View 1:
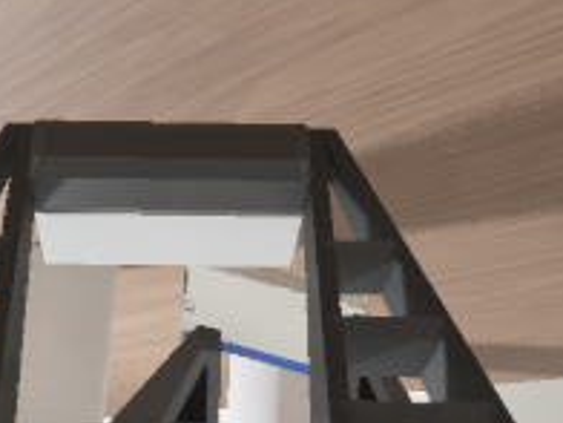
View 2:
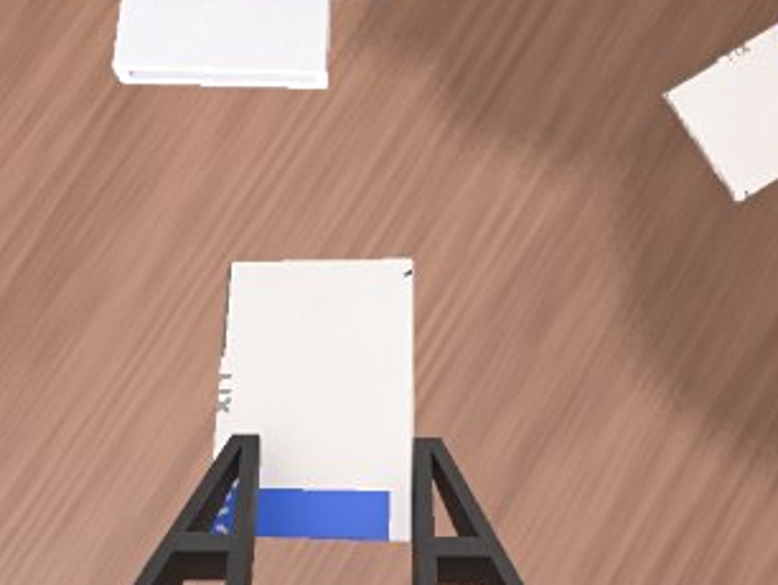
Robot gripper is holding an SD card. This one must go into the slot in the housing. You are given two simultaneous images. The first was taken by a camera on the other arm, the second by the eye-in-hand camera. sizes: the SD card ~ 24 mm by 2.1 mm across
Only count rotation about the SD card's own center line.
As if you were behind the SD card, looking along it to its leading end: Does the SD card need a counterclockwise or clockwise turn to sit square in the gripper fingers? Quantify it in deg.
clockwise, 13.6 degrees
